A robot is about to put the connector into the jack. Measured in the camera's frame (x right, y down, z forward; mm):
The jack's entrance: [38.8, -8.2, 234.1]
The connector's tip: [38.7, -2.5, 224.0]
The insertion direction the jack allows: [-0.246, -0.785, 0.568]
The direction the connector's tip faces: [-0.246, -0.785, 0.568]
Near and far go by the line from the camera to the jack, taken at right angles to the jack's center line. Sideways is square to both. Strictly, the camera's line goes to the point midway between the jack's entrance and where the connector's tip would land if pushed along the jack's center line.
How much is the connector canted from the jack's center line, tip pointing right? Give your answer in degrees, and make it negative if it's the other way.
0.0
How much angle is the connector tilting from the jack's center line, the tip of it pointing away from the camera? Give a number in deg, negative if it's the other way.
0.0
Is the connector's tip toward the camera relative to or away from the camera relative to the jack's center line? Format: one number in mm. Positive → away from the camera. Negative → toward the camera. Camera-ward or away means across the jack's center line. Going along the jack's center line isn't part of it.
-5.5
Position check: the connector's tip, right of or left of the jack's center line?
left
